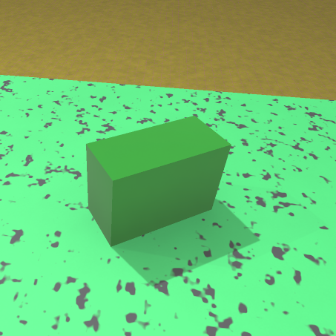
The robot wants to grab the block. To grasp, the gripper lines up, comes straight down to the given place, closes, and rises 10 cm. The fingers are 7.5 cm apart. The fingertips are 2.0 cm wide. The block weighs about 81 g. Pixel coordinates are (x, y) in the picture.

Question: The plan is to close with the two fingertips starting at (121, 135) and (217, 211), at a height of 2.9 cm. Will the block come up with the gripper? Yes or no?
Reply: Yes
